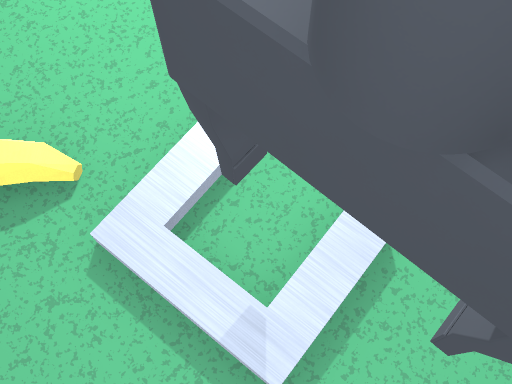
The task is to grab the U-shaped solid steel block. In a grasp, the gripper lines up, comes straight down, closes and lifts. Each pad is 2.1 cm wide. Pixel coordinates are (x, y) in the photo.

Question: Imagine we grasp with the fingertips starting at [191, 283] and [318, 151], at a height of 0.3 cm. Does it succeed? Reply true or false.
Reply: false
